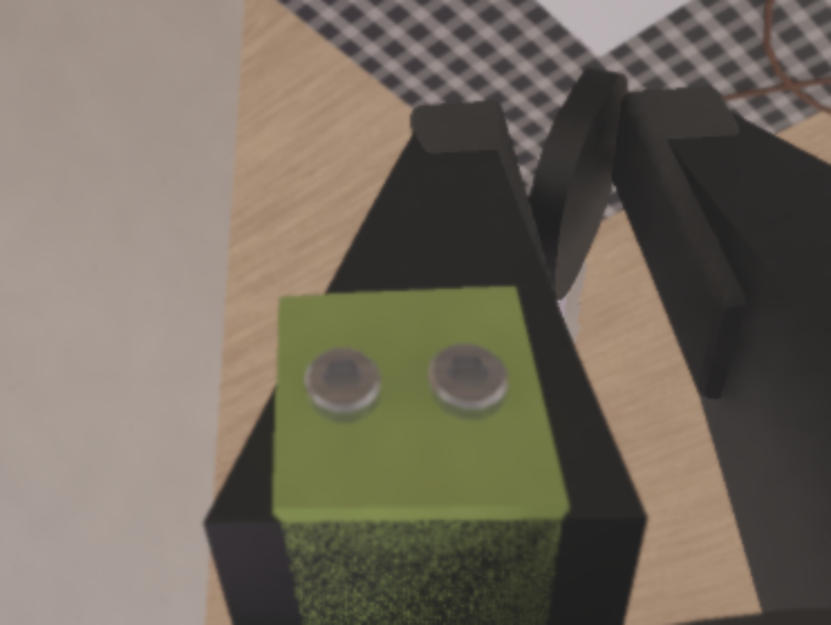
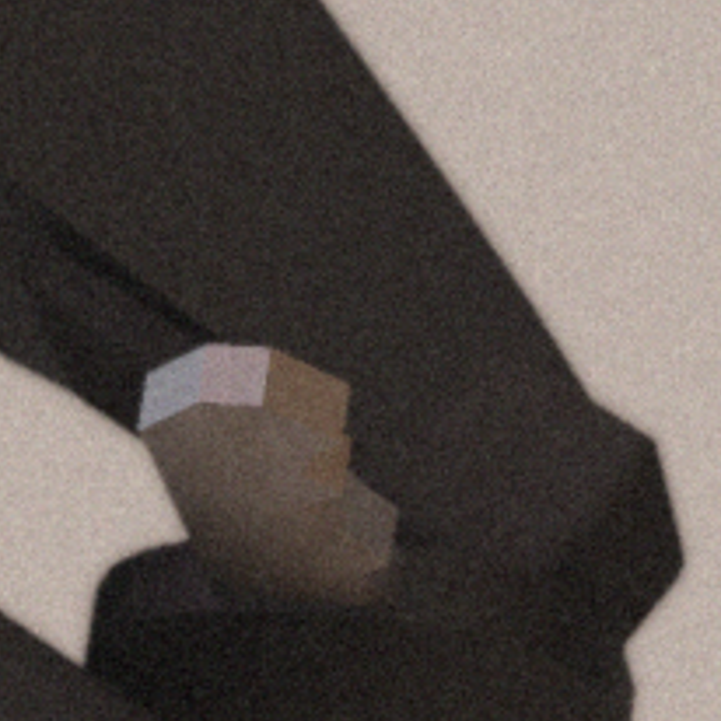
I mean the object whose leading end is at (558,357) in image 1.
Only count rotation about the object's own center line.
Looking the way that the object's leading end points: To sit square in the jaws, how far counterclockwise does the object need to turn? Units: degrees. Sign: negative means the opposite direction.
+31.0
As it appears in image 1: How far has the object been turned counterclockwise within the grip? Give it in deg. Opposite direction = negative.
-31.0
